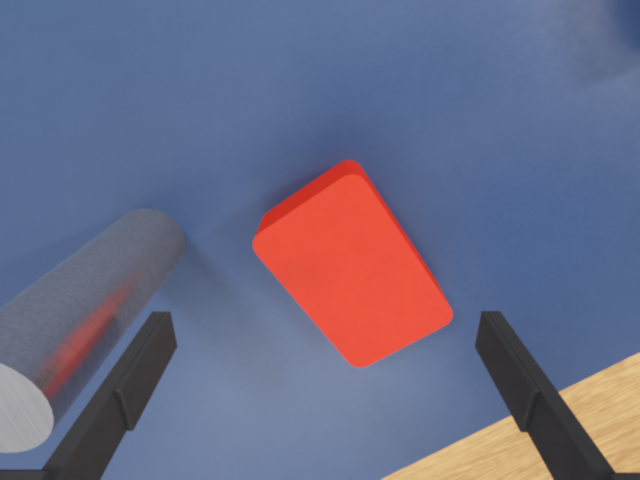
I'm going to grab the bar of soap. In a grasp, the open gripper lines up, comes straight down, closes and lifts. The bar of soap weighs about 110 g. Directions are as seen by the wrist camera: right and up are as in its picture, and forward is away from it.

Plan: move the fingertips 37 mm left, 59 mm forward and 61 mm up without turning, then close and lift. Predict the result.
A finger hits the bar of soap on the way in.

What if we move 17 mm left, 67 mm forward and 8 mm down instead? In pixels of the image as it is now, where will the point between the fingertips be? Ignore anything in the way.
(288, 313)

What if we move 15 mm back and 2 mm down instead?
(326, 347)

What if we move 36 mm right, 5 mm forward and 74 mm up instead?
(435, 99)

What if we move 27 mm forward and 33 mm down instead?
(324, 399)
